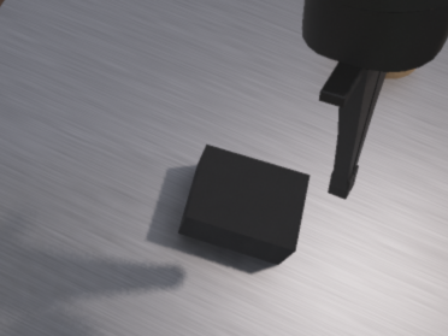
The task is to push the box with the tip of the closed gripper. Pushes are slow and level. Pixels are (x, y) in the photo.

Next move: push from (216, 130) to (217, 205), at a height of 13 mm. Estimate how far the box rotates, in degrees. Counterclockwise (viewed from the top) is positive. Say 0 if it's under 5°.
33
